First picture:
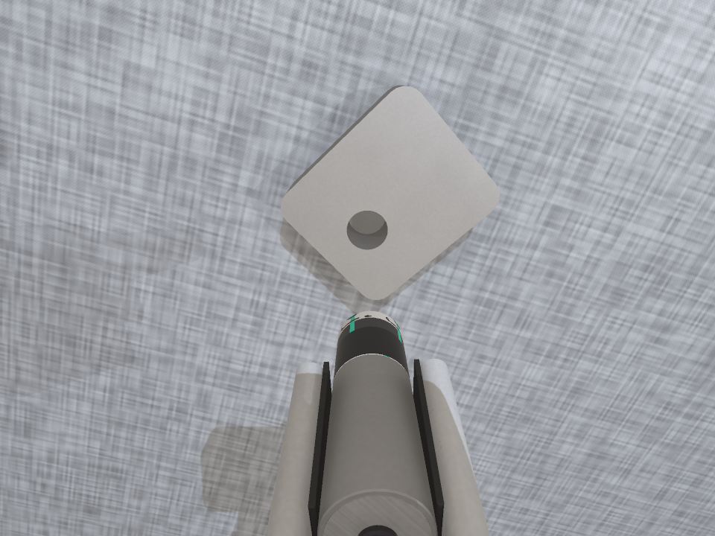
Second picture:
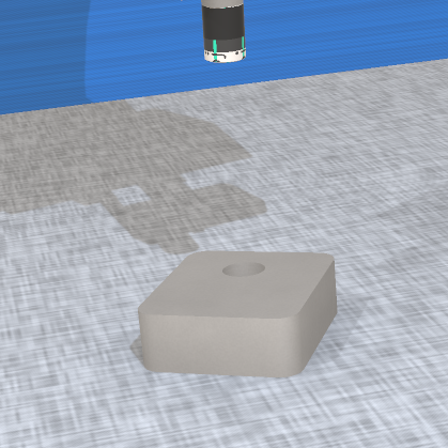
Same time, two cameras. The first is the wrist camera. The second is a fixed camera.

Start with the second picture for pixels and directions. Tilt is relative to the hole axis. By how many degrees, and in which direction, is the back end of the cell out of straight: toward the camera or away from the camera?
3°, toward the camera
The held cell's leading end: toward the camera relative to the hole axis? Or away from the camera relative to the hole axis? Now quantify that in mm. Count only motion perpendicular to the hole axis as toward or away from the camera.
Away, 0.4 mm
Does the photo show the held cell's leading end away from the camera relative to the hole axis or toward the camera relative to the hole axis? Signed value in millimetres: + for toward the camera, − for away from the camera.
-0.4
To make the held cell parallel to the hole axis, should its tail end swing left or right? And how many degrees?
Left, 2°
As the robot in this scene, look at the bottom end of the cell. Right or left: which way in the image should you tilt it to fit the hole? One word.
right
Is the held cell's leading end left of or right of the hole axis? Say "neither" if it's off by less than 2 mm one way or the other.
neither
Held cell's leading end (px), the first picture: (370, 339)
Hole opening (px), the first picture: (367, 230)
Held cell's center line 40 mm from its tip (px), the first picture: (375, 475)
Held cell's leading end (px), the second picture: (225, 58)
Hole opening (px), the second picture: (243, 269)
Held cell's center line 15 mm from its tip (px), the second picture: (223, 15)
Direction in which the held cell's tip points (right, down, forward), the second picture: [0.05, 0.92, 0.38]
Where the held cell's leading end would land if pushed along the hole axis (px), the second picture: (243, 269)
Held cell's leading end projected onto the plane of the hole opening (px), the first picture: (367, 231)
